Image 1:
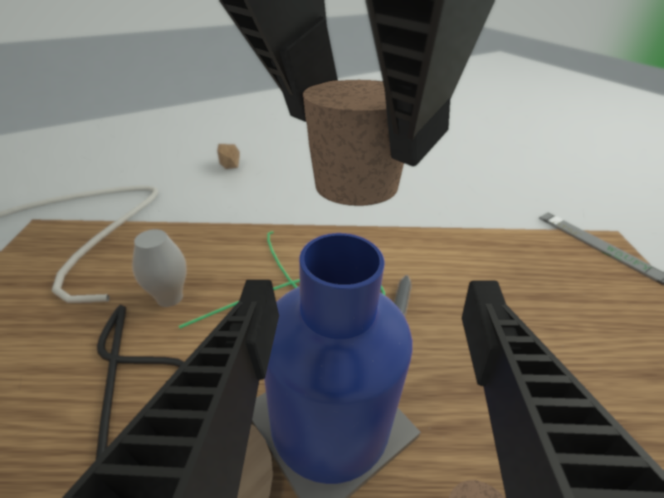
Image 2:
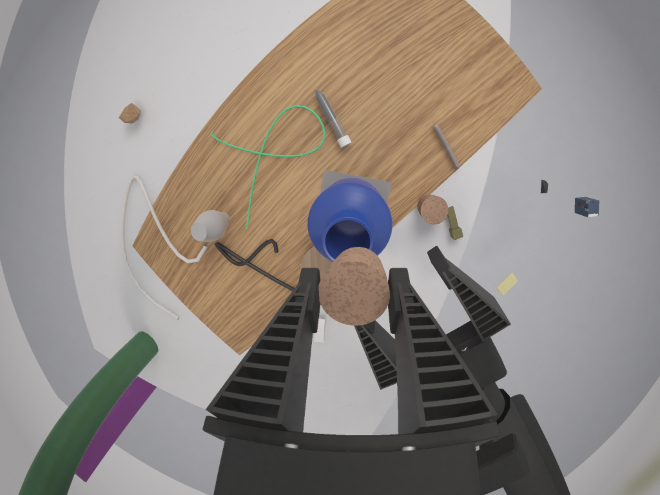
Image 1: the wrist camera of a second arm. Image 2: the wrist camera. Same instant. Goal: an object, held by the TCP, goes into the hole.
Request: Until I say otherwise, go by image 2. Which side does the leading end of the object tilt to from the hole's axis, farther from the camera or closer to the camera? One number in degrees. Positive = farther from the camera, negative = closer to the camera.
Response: +0.6
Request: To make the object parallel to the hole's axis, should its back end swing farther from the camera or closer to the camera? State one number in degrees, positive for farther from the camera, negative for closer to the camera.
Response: +0.6
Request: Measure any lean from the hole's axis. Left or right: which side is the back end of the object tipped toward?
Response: Left
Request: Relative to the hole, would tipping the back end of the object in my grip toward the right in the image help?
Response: Yes
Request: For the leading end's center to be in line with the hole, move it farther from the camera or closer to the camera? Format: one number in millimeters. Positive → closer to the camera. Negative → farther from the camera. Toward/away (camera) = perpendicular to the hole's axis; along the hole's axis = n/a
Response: +4.0
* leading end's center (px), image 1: (356, 185)
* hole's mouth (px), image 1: (341, 258)
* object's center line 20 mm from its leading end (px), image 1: (358, 127)
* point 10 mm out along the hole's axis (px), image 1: (343, 239)
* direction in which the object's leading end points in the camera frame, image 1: [0.00, 0.81, 0.59]
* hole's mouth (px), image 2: (347, 242)
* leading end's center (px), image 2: (358, 270)
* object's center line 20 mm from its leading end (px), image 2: (355, 286)
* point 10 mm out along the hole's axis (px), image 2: (347, 246)
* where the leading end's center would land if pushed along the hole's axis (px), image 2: (358, 248)
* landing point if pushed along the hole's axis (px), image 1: (348, 271)
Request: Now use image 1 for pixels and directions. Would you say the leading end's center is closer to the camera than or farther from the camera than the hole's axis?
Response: closer
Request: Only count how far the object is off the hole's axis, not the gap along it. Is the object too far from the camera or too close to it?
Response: Too close to the camera, by 8.1 mm.
